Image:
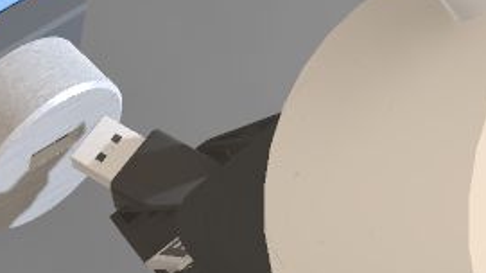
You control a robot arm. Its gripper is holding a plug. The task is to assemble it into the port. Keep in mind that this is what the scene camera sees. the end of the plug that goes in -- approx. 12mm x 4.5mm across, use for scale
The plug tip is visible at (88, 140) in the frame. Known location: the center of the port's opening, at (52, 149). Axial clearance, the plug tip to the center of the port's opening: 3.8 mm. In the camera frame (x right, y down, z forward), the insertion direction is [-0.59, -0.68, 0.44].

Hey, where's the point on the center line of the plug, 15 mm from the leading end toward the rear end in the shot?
(146, 174)

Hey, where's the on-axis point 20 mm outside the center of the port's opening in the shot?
(115, 211)

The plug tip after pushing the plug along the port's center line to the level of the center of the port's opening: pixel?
(76, 129)

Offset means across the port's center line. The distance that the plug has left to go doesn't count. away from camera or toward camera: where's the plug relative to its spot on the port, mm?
away from camera, 1 mm

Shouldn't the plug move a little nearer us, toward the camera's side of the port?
Yes

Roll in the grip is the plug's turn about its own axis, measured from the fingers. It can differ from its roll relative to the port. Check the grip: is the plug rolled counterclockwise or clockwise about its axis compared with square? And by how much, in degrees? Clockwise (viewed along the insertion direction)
0°

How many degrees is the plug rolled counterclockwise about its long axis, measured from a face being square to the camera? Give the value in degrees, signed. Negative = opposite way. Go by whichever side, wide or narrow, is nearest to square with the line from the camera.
-23

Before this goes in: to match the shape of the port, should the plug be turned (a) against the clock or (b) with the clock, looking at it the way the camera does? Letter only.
b
